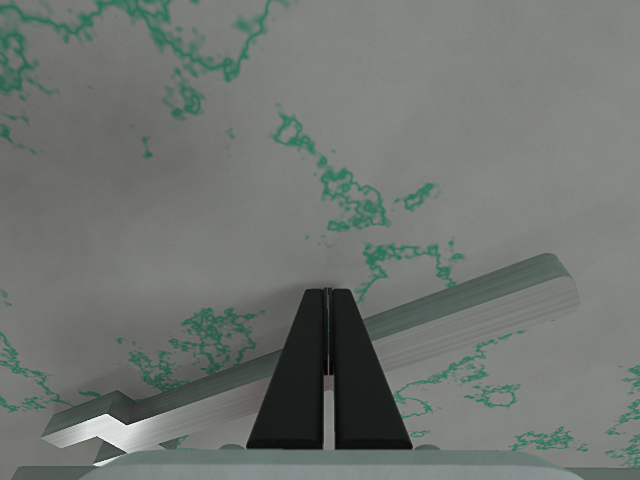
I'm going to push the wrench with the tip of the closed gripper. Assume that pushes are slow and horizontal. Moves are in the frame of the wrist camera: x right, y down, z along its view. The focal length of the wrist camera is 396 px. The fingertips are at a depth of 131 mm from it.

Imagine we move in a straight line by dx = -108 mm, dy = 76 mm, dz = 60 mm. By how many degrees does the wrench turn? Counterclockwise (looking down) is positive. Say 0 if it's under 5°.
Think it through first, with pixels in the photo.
The push goes from (327, 294) to (101, 435).
In the photo, it goes mostly left.
The center of mass is at (251, 387).
The push's line passes above the center of mass.
Pushing left, above the center of mass, turns it counterclockwise.
Answer: 10
